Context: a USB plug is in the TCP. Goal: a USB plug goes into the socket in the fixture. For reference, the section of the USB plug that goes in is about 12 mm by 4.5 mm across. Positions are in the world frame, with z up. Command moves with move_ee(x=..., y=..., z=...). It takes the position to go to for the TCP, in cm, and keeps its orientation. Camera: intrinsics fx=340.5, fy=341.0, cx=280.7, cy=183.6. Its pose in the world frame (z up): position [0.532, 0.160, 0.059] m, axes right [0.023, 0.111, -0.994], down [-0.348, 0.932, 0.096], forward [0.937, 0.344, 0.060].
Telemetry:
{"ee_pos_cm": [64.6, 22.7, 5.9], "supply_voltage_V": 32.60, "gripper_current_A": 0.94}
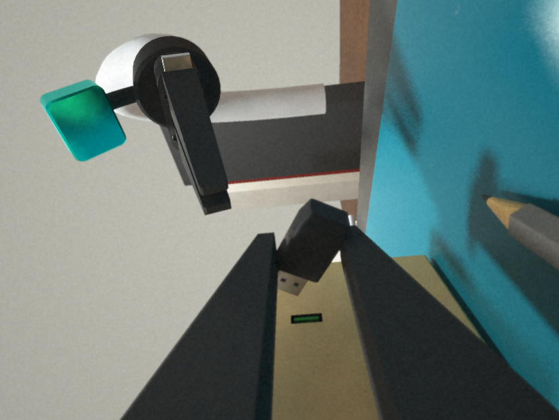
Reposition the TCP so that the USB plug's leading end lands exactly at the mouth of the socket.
move_ee(x=64.2, y=24.0, z=5.1)
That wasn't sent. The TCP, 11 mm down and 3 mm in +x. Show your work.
Now at [64.6, 22.7, 5.9]
Move by [0.3, 0.0, -1.1]
x: 64.6 + 0.3 = 64.9
y: 22.7 + 0.0 = 22.7
z: 5.9 - 1.1 = 4.8
So: move_ee(x=64.9, y=22.7, z=4.8)
